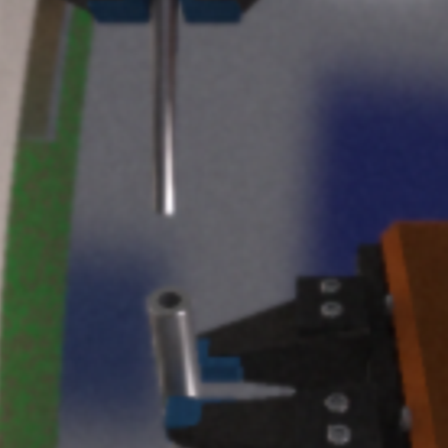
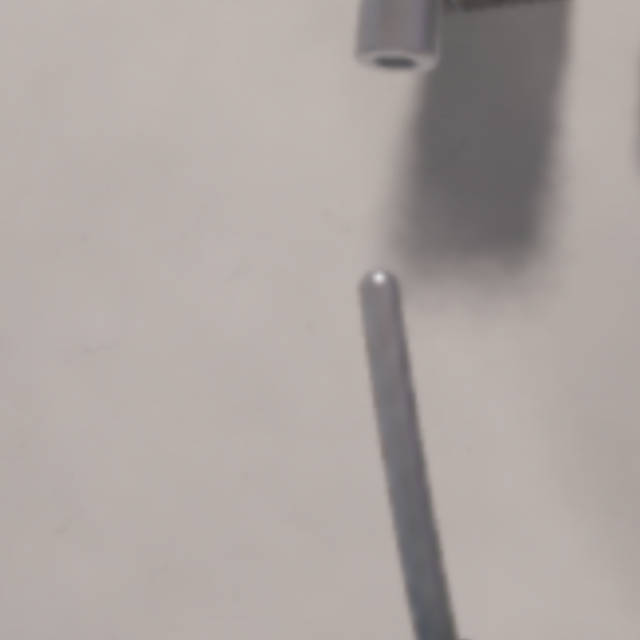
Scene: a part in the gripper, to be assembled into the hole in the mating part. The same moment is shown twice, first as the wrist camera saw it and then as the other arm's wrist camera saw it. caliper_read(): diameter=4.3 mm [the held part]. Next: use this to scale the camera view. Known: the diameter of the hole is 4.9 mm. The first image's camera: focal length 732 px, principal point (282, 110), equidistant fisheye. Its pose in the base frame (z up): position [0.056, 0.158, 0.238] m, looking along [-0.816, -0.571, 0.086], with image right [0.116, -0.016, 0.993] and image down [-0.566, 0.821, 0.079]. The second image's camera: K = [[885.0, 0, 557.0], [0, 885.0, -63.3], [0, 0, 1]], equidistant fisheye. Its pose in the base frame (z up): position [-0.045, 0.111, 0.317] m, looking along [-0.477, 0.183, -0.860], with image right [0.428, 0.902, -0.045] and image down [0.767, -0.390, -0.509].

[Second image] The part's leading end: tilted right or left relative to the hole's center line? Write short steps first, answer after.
Leading end at (376, 269)
30 mm back along its center line: (421, 558)
If it were straight, that would be at (369, 552)
The difference has a component of 50.7 px right
At about 10.27 px/mm, that's 50.7 / 10.27 = 4.9 mm
Its back end leans asin(4.9 / 30) = 9° that way, so its leading end points left
Final answer: left
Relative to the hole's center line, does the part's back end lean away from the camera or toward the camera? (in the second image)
toward
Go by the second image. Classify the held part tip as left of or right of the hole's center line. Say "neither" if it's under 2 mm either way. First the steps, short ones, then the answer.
Leading end at (376, 269), hole at (395, 62)
Gap along the axis ≈ 22.4 mm
Pushed straight in, it lands at (388, 60)
Its miss has a component of 7.1 px left
Scale that way ≈ 9.22 px/mm
Offset = 7.1 / 9.22 = 0.8 mm
Final answer: neither
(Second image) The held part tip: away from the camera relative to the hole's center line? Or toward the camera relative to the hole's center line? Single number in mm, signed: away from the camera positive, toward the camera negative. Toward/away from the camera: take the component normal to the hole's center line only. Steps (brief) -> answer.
The second image: leading end at (376, 269), hole at (395, 62)
The first image: leading end at (163, 211), hole at (169, 300)
Let g be the gap along the axis, d the offset away from the second image's camera, and s the offset to the right in the second image
s ≈ -0.8 mm
In the second image it looks 21.3 mm out along the axis: 0.96 g + 0.28 d = 21.3
In the first image it looks 0.9 mm across the axis (right is positive): -0.92 d - 0.4 s = 0.9
Solving: g = 22.4 mm, d = -0.6 mm
Final answer: -0.6
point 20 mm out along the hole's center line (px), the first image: (160, 223)
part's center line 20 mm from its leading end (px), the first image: (163, 131)
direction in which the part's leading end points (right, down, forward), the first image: [-0.11, 0.76, 0.64]
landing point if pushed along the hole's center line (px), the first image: (173, 298)
